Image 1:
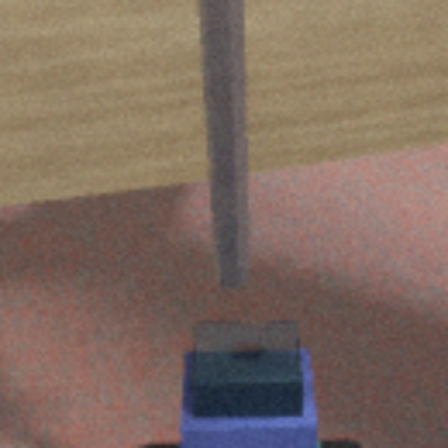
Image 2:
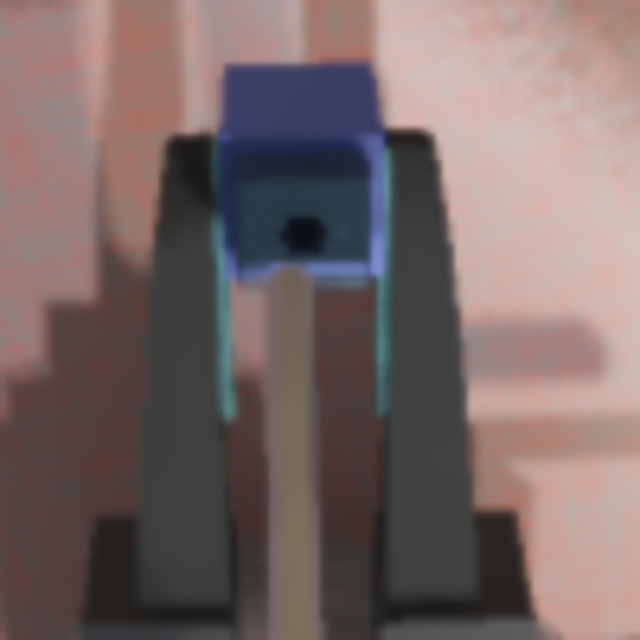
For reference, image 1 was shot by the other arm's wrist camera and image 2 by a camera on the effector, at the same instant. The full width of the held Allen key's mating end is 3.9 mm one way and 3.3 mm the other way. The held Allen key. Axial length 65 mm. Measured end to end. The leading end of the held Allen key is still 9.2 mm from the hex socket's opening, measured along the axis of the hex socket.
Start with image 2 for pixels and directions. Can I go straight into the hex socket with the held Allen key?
Not yet. Tilt the held Allen key's tail end 19° closer to the camera, pivoting on its leading end. Roll it 8° counterclockwise, as seen from its tail end. Shift the held Allen key 1.4 mm right and 0.9 mm farther from the camera. Then push it straight in.
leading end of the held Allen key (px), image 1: (232, 277)
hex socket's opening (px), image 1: (246, 348)
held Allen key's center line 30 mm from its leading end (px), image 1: (223, 60)
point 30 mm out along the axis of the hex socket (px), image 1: (241, 103)
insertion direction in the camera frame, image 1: [0.04, 0.95, 0.31]
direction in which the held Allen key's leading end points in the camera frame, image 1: [0.05, 0.80, 0.60]
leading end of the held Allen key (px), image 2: (289, 277)
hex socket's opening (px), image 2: (303, 236)
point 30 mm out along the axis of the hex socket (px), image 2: (310, 420)
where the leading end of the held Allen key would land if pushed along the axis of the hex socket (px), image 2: (288, 228)
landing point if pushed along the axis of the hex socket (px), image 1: (234, 344)
